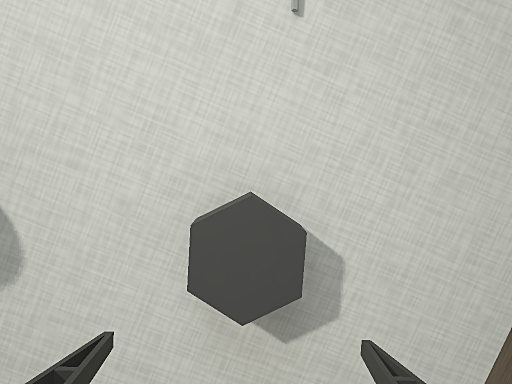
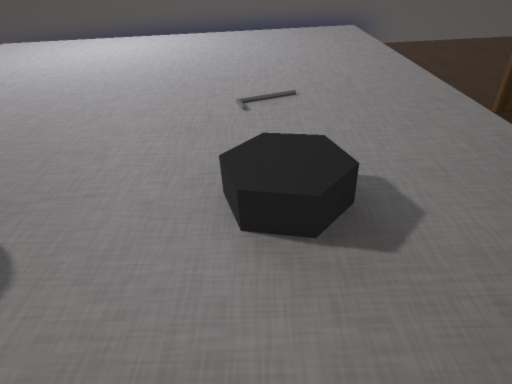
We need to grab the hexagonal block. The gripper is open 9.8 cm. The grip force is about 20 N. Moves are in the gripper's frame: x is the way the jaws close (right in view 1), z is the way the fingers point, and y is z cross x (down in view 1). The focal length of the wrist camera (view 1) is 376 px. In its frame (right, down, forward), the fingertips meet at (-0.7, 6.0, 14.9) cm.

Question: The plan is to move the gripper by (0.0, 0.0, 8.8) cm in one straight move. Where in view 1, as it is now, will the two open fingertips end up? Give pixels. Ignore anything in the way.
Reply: (163, 271) and (318, 277)

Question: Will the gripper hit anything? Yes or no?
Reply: No
